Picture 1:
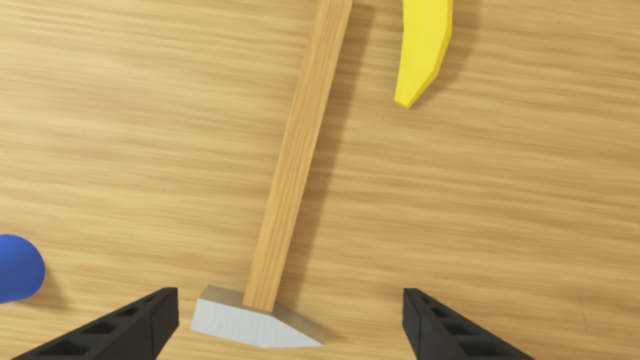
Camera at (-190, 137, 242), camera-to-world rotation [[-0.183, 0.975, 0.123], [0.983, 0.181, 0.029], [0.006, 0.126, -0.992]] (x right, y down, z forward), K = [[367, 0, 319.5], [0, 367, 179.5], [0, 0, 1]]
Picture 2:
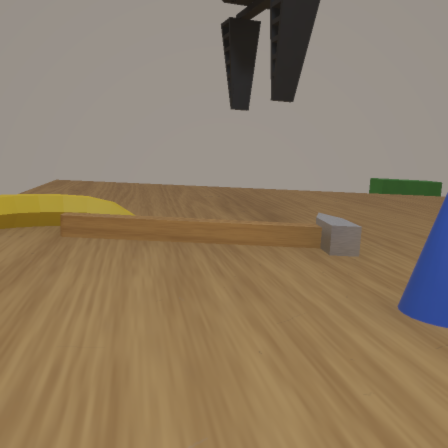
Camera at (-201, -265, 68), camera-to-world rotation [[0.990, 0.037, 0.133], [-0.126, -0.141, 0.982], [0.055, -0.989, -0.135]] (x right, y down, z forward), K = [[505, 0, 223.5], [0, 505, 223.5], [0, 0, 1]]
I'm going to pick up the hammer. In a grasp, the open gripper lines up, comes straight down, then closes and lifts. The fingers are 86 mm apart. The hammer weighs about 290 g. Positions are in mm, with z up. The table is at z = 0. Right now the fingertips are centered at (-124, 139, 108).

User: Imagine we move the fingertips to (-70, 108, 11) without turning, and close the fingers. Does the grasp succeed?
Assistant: Yes.

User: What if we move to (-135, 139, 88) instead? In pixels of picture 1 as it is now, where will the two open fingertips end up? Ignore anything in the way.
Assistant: (199, 260) and (397, 261)

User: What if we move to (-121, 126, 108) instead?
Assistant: (143, 306) and (367, 307)

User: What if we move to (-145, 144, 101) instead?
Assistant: (204, 248) and (421, 249)

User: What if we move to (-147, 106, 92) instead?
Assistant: (120, 221) and (327, 222)

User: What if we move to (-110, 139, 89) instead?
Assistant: (190, 315) and (385, 316)

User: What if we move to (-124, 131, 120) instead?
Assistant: (140, 317) and (385, 318)

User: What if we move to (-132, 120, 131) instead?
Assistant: (92, 304) and (364, 305)
